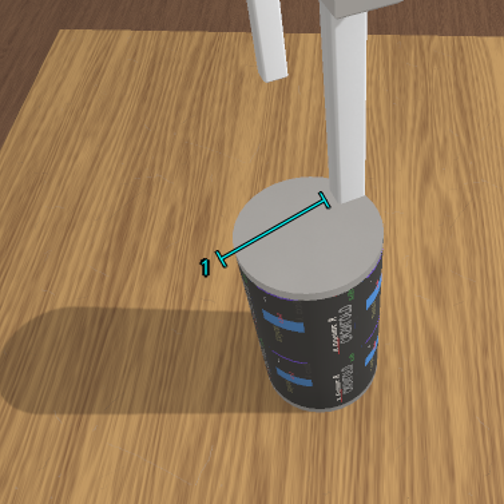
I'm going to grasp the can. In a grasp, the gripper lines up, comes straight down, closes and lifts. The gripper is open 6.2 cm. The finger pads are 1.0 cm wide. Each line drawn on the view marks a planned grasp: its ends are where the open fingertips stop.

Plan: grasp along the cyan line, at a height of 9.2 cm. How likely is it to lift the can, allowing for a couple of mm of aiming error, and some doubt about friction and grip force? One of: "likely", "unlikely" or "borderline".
unlikely
